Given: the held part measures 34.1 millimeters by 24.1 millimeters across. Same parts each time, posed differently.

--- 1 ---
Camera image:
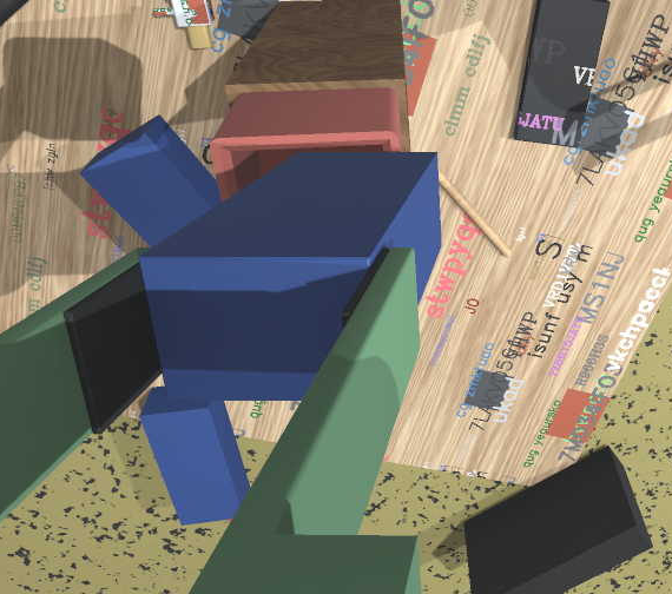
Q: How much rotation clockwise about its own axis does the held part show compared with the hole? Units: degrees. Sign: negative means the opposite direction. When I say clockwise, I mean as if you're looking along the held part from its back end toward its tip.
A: 0
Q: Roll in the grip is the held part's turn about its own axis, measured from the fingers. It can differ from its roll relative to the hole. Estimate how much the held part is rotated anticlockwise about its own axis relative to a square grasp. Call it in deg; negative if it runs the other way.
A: 0
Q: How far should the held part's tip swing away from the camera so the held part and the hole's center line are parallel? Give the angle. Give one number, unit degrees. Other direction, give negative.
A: -7
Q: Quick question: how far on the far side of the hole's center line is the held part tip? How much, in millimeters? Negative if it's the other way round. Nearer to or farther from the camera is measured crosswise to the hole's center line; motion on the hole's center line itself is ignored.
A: -4.9
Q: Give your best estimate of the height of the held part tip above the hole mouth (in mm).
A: 4.9 mm

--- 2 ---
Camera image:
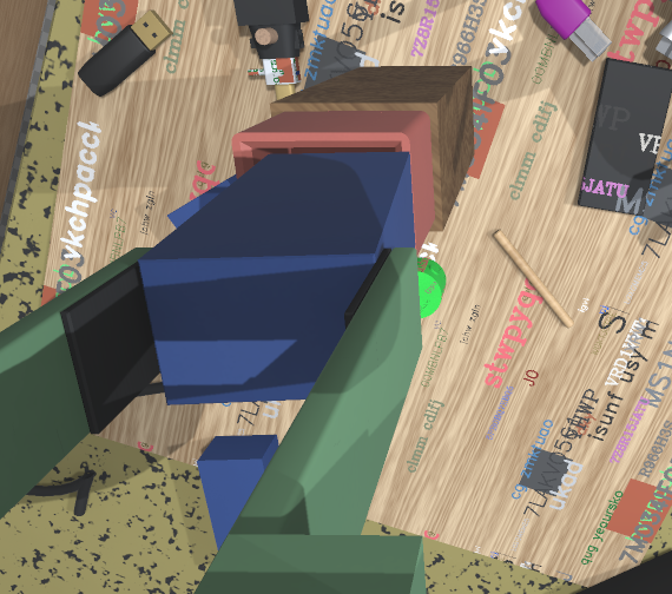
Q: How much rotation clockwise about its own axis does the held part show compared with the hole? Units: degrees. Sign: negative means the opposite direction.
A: 0
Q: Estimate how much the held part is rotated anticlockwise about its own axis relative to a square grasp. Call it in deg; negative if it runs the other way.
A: 0
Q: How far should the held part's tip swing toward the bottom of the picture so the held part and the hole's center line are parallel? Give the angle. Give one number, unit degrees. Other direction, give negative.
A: 0
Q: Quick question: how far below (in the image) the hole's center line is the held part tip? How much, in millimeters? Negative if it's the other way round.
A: -1.6
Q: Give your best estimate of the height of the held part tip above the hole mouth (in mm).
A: 5.8 mm

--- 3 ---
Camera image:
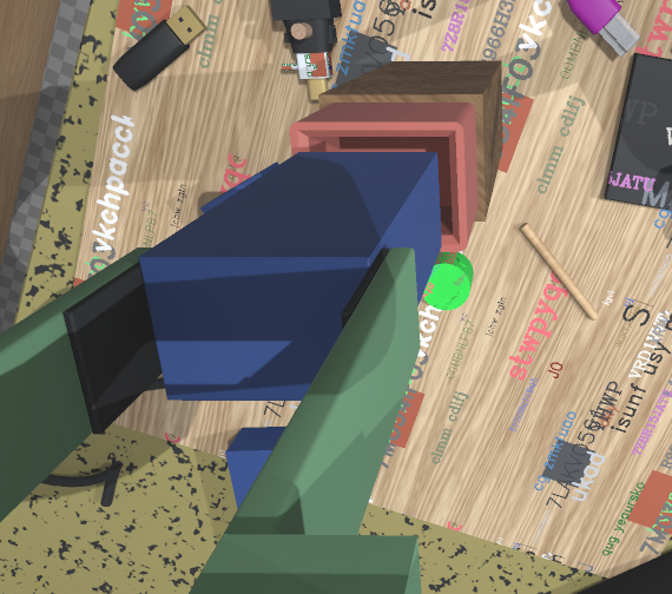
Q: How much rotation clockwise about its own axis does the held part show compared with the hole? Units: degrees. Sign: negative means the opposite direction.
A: 0
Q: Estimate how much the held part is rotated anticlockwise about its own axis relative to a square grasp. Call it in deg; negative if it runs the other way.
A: 0
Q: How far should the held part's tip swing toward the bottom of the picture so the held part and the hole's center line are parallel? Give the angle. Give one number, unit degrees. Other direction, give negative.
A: 0
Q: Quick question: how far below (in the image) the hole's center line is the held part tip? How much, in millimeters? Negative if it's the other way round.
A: 0.0
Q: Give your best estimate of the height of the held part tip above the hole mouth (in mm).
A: 11.3 mm

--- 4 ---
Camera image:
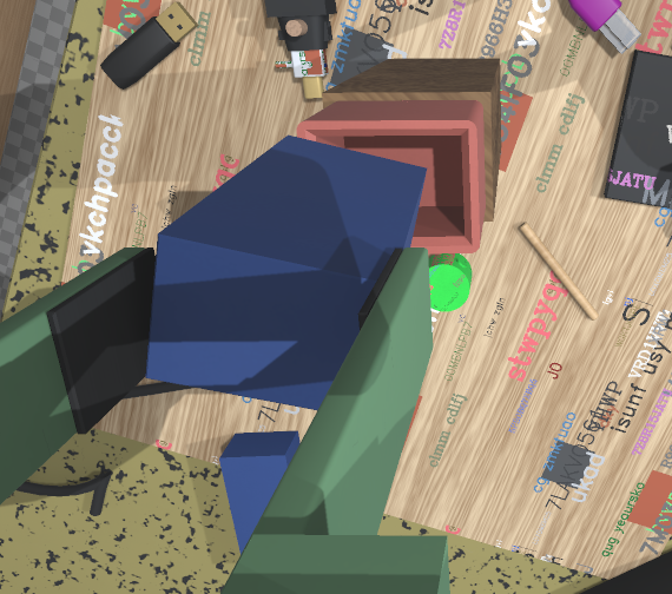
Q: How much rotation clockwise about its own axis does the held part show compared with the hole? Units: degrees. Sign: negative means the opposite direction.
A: 15
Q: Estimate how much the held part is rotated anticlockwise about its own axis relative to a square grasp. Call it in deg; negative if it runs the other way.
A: -15
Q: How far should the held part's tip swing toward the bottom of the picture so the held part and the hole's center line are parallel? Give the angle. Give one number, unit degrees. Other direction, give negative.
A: 0
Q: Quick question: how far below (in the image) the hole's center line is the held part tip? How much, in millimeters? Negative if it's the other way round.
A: 0.7
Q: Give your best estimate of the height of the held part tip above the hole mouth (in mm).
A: 5.9 mm

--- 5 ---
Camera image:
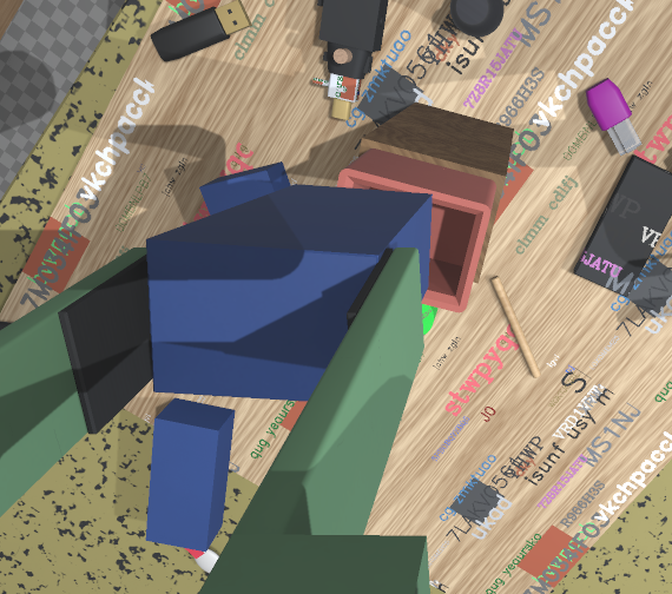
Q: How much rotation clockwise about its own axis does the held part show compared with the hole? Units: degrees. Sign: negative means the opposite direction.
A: -11
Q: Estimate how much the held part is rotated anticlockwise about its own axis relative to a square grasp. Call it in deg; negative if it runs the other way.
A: -4
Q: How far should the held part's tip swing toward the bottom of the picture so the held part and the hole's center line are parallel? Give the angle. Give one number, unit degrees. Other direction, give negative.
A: -6
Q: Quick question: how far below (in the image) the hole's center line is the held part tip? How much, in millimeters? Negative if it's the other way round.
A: -10.5
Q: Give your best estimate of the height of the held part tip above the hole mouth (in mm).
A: 30.8 mm

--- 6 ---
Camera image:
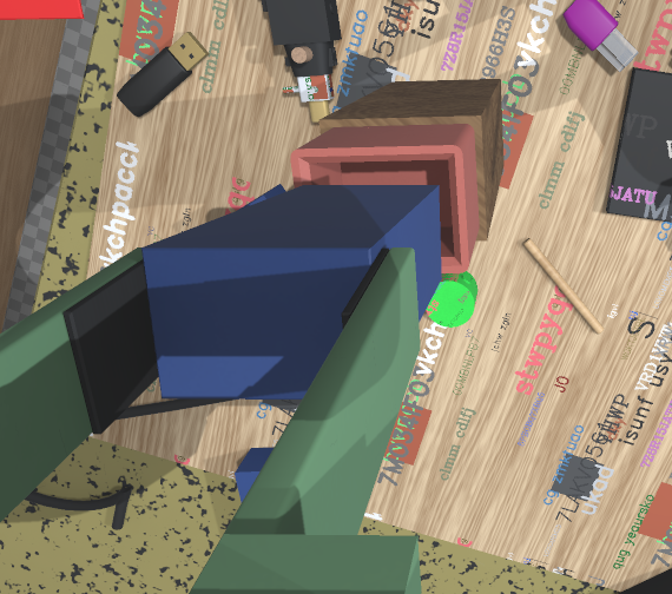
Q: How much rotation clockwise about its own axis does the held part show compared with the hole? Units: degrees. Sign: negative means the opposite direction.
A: 1
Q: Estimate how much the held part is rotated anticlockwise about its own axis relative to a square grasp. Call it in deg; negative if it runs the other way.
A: 0
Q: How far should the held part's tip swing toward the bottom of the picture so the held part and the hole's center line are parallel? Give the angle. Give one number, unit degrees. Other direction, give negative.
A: -6
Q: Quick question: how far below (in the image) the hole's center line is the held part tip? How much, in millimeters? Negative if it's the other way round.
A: 2.2
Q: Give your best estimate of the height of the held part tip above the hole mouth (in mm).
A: 11.2 mm

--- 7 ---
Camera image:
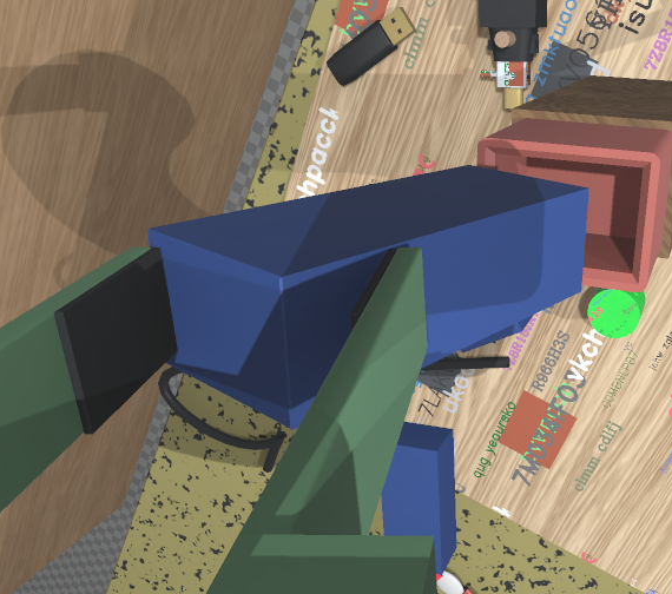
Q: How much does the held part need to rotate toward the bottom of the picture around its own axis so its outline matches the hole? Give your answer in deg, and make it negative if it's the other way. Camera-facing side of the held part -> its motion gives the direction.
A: 0
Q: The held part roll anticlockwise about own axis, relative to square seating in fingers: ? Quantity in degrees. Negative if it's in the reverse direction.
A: -3
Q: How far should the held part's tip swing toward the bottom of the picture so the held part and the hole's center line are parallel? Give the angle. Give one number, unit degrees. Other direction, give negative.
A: -1
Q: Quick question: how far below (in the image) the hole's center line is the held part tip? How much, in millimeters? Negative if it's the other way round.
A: -0.1
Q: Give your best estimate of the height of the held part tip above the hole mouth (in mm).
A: 12.2 mm

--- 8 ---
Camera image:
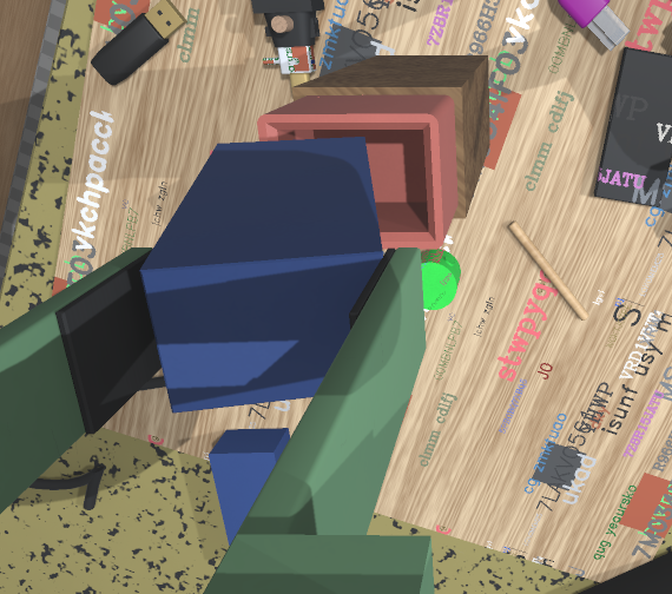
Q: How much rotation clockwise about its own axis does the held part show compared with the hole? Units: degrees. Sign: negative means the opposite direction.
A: 0
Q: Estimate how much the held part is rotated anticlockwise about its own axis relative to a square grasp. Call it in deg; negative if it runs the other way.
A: 0
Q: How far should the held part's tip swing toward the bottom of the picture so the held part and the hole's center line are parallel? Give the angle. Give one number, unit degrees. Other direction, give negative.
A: 3
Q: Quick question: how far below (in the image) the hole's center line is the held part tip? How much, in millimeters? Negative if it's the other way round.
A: -0.4
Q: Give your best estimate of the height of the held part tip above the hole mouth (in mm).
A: 6.4 mm
